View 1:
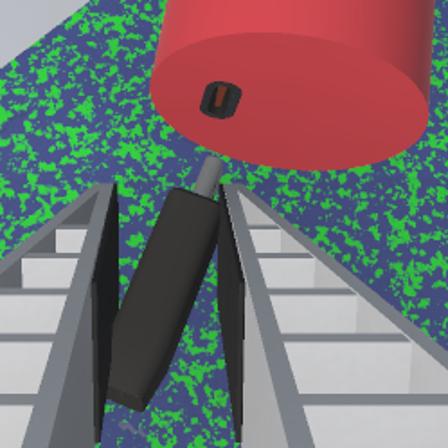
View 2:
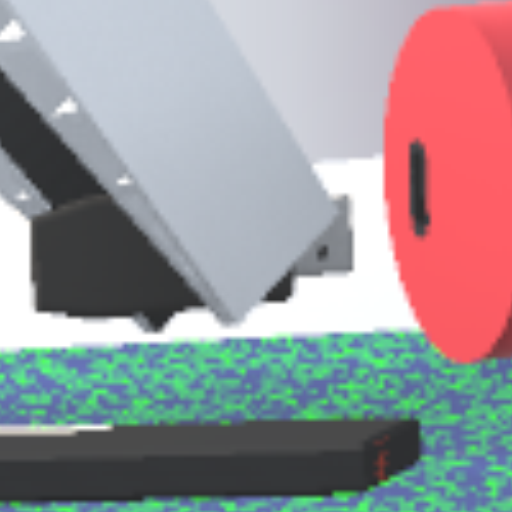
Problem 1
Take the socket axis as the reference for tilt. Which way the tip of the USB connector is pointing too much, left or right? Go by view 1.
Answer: It points too much to the right.
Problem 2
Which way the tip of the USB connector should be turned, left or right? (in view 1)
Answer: It should be turned to the left.
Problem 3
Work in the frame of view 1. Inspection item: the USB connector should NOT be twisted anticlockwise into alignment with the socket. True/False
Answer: True
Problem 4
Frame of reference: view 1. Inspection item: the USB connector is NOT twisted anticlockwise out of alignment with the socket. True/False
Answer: False
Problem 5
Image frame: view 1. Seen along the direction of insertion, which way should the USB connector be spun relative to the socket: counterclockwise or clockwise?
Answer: It should be spun clockwise.
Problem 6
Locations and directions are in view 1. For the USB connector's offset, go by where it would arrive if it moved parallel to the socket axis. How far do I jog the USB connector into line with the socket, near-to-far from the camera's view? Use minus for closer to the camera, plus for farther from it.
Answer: -4.0 mm
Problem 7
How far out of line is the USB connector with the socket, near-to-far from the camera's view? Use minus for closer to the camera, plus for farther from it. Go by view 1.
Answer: +4.0 mm
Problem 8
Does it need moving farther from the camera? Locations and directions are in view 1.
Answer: No.
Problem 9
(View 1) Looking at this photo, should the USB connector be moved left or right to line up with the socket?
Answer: It should be moved left.
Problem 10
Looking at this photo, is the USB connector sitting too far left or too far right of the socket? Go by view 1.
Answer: It's sitting too far right.
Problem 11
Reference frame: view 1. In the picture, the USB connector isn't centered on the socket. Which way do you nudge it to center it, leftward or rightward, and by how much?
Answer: Leftward, 0.7 mm
